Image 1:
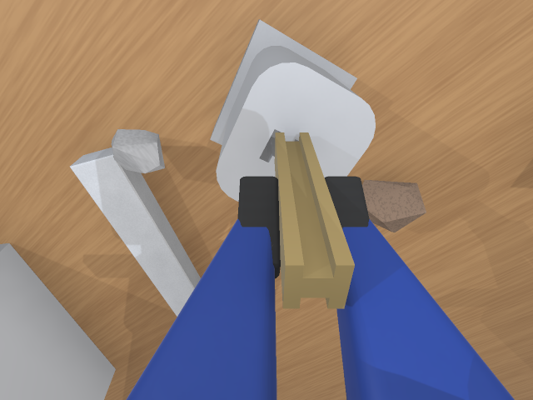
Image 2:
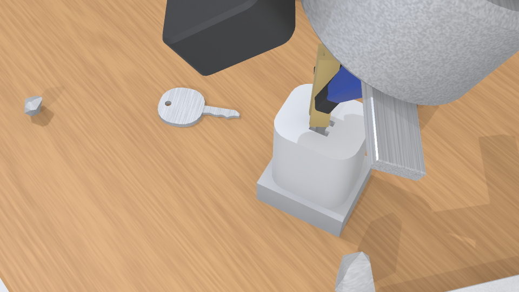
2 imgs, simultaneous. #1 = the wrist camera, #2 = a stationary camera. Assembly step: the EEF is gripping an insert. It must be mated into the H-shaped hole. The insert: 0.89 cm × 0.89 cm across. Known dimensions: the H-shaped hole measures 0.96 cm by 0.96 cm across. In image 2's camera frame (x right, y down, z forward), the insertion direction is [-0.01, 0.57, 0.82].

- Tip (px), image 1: (290, 148)
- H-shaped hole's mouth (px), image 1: (281, 151)
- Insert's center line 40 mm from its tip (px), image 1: (309, 246)
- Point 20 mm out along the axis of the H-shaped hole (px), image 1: (289, 186)
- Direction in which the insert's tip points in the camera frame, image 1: [0.00, -0.57, 0.82]
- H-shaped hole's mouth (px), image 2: (322, 125)
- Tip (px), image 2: (318, 119)
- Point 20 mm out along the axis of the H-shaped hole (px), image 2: (325, 99)
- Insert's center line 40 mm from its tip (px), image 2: (327, 65)
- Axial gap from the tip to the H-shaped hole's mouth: 2 mm
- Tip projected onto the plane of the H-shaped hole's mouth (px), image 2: (318, 121)
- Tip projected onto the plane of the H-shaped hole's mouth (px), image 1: (290, 145)

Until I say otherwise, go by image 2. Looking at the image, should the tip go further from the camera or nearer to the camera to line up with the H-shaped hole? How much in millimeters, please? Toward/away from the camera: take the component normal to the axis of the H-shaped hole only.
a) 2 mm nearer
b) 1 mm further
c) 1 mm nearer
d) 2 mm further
a

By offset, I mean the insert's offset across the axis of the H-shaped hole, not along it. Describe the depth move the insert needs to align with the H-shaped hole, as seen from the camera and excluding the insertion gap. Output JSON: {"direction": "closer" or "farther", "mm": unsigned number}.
{"direction": "closer", "mm": 2}

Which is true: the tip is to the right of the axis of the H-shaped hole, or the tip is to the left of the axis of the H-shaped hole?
Left

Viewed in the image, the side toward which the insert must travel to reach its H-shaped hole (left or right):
Right

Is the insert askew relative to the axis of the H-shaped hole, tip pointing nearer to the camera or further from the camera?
Further

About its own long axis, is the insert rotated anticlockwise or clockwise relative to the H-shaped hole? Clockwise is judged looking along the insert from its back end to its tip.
Anticlockwise

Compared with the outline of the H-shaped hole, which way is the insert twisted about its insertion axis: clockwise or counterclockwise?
It's twisted counterclockwise.
